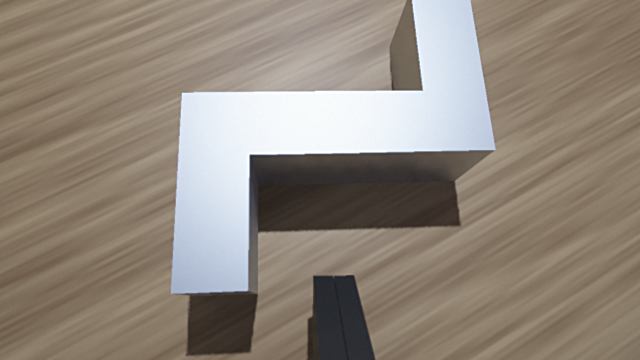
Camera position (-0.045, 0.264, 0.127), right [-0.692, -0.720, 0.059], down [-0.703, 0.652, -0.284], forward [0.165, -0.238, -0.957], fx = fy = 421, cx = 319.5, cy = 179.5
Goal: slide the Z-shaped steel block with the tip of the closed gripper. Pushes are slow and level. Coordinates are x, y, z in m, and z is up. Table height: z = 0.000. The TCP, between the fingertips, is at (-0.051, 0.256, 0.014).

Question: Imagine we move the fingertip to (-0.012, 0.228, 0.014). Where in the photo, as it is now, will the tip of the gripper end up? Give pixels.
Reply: (306, 131)

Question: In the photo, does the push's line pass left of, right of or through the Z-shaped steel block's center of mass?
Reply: Left of it

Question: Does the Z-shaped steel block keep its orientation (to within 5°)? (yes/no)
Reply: no
